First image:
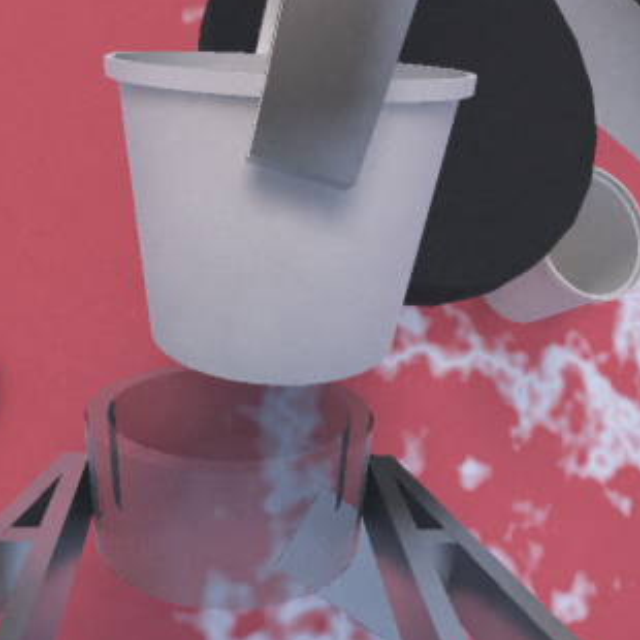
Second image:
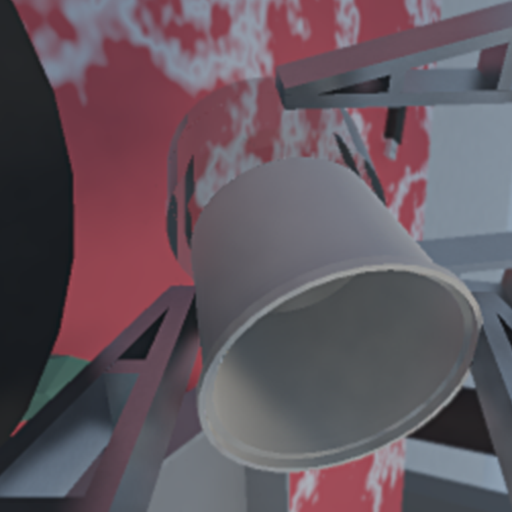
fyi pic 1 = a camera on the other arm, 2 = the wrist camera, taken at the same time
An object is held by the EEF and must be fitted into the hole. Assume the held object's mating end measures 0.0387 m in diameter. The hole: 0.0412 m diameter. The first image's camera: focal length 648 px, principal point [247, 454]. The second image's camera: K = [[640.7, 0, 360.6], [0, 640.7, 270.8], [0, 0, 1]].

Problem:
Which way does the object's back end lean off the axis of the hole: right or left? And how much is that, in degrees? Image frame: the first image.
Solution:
Right, 1.0°

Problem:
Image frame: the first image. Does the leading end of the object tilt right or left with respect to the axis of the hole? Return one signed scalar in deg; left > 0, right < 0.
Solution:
+1.0

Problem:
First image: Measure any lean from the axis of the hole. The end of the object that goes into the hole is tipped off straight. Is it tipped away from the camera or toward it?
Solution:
away

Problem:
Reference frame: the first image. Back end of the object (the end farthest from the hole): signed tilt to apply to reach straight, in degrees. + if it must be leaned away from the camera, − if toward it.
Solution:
7.8°

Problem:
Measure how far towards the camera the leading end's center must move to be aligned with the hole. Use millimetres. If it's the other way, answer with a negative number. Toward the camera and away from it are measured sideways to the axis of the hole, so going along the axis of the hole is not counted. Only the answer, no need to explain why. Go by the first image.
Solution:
+0.4
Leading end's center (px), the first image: [271, 329]
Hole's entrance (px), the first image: [229, 407]
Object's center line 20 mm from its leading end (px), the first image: [280, 200]
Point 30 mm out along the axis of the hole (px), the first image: [233, 222]
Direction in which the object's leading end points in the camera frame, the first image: [-0.04, 0.83, 0.56]
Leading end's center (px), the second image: [288, 241]
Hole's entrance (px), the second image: [280, 226]
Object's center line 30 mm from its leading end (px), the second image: [335, 348]
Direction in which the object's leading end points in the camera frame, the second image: [-0.34, -0.63, 0.70]
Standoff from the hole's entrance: 13.7 mm
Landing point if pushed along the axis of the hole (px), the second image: [280, 202]
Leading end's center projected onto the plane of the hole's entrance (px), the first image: [267, 407]

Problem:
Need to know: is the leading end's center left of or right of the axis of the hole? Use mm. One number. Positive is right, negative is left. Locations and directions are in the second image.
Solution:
+1.1
